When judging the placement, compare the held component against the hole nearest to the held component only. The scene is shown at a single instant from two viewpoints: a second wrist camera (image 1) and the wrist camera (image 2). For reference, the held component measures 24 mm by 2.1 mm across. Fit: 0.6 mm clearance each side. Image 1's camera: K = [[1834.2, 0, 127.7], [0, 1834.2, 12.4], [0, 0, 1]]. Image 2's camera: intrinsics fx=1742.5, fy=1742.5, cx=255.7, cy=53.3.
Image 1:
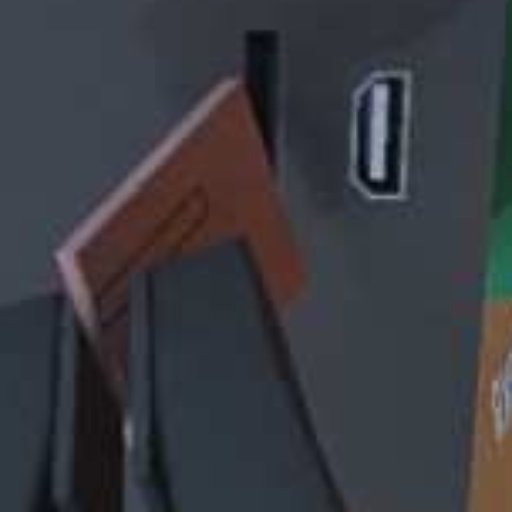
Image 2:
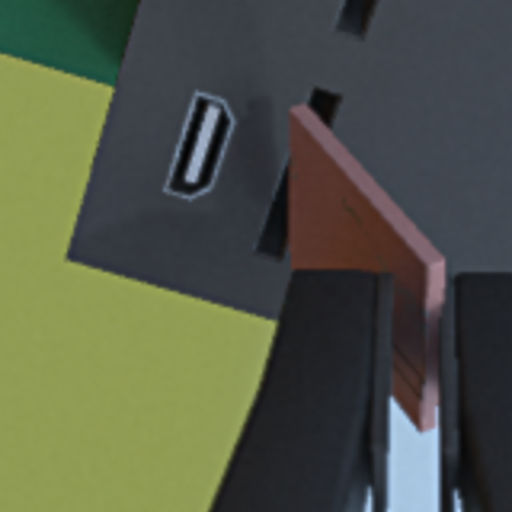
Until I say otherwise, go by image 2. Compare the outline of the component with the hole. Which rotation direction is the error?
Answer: Counterclockwise
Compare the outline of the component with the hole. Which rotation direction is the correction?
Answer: Clockwise
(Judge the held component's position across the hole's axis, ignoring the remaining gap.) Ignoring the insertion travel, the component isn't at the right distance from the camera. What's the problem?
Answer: It's too close to the camera.
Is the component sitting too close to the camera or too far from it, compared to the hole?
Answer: Too close
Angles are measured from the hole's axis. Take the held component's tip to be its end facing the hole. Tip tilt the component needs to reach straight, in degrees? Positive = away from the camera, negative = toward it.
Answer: +2°
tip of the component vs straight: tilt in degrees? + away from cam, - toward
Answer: -2°
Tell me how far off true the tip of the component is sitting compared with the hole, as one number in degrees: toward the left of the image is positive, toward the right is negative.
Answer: 31°
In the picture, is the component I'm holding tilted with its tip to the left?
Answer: Yes
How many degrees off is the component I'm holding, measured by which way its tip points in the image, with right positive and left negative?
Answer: -31°
